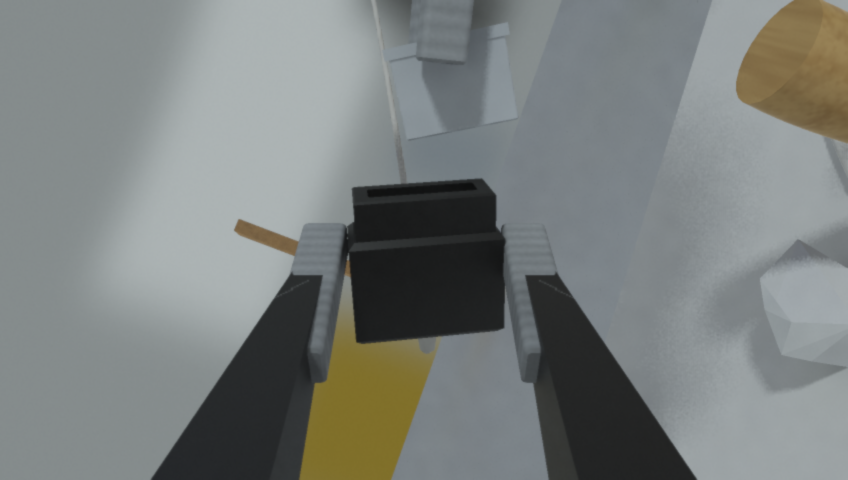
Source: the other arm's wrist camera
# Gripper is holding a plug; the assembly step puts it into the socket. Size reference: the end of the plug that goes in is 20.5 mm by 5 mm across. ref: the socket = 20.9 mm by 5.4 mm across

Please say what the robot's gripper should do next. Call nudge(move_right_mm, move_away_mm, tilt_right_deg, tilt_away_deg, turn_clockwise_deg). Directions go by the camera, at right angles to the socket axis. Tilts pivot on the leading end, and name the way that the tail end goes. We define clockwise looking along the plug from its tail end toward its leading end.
nudge(-7.9, 1.0, 10, -4, -13)

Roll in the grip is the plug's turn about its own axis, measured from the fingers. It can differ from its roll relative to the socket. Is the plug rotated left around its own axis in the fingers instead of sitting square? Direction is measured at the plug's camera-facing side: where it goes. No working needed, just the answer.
Yes
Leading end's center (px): (462, 128)
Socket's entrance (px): (421, 189)
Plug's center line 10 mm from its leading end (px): (451, 73)
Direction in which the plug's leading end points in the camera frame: [0.21, 0.93, 0.29]
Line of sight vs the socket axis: 73.5 deg
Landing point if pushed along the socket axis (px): (463, 190)
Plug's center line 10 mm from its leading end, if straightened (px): (461, 72)
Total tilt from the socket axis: 10.6 deg
